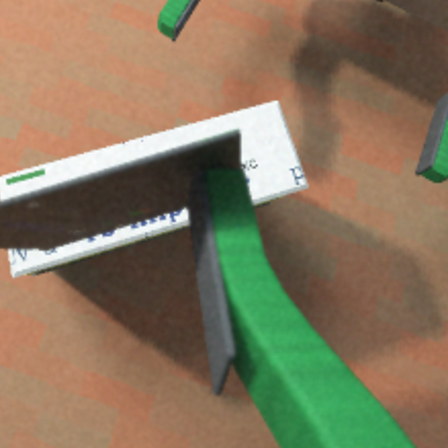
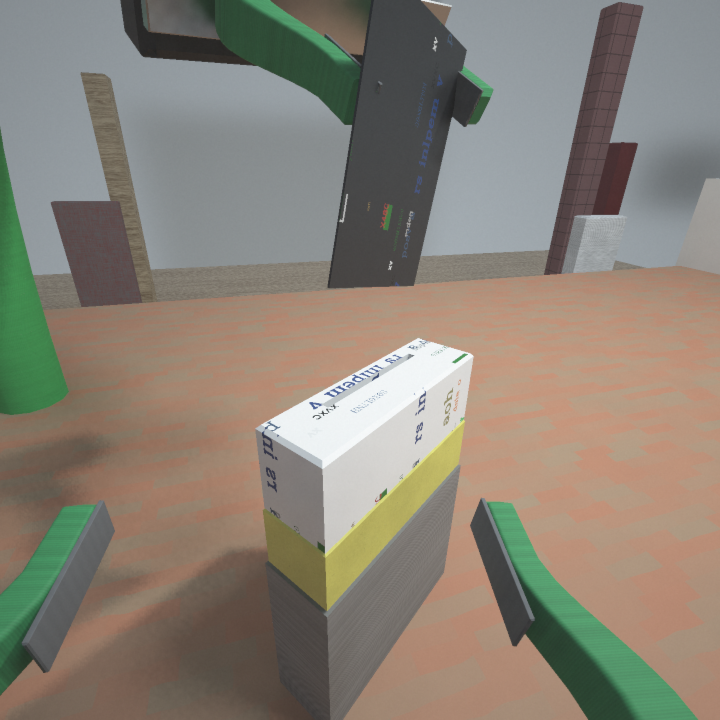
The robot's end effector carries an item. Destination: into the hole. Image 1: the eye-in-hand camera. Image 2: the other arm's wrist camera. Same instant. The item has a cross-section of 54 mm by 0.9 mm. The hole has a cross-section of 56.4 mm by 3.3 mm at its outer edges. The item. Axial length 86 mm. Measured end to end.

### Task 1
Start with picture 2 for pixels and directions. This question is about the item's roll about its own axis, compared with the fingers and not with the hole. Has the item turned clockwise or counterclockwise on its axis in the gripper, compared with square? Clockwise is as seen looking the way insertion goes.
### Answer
counterclockwise

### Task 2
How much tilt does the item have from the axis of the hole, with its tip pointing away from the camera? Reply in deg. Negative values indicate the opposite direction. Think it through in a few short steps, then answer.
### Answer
If it were straight, the item would be seen about 75° from end-on
It's seen about 81° from end-on
Its back end leans 81 - 75 = 6° away from the camera, so its tip points towards the camera
=> -6

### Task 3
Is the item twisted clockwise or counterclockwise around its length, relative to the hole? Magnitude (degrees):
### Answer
0 degrees

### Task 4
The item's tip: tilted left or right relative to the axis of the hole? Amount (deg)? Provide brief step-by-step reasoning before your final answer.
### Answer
Tip at [376, 286]
50 mm back along its center line: [404, 140]
If it were straight, that would be at [381, 135]
The difference has a component of 23.9 px right
At about 3.03 px/mm, that's 23.9 / 3.03 = 7.9 mm
Its back end leans asin(7.9 / 50) = 9° that way, so its tip points left
=> 9 degrees left

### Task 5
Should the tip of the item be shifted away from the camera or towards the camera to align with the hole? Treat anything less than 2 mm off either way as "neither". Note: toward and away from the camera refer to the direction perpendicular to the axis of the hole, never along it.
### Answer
towards
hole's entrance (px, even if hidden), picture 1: [155, 201]
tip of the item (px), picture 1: [145, 219]
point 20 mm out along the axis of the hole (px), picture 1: [159, 196]
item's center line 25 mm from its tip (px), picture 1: [129, 213]
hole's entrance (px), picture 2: [373, 377]
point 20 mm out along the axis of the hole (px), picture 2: [375, 329]
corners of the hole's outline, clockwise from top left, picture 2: [321, 404], [408, 353], [415, 355], [328, 407]
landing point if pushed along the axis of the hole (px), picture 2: [373, 367]
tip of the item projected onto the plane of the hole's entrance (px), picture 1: [139, 223]

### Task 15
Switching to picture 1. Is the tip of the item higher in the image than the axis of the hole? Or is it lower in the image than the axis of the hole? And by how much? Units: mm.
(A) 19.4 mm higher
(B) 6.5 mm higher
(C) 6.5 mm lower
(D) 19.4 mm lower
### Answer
C

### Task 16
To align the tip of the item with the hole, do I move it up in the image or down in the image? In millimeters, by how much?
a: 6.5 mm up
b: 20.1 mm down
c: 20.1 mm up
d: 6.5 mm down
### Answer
a

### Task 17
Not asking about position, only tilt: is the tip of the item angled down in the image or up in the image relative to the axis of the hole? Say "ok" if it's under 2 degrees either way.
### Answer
ok

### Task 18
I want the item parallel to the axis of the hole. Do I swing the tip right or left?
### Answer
left

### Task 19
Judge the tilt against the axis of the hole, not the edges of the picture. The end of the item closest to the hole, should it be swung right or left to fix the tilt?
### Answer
It should be swung left.
